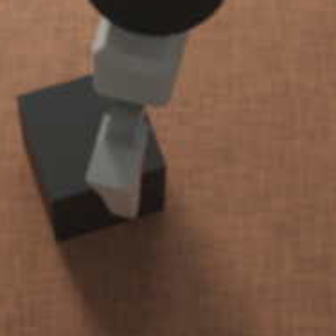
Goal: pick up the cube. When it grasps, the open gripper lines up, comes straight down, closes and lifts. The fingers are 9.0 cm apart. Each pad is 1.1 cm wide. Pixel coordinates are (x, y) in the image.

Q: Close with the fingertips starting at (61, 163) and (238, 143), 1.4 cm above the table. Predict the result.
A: A finger hits the cube on the way in.
